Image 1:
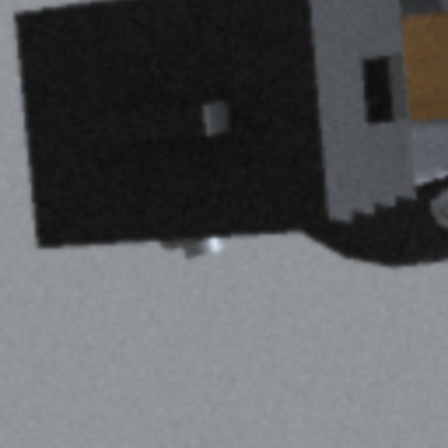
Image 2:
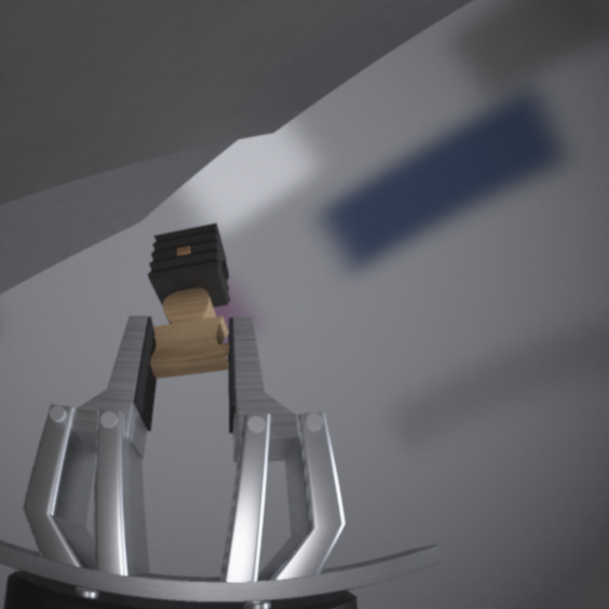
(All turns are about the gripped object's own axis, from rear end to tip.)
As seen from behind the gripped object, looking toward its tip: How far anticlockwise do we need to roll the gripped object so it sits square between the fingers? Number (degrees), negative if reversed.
-12
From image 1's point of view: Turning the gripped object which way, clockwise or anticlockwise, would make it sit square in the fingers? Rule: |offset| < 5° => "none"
anticlockwise
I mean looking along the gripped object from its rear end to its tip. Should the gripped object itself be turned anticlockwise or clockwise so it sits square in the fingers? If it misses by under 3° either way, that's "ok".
clockwise
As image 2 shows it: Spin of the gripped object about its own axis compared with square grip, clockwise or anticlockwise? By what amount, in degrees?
12° anticlockwise
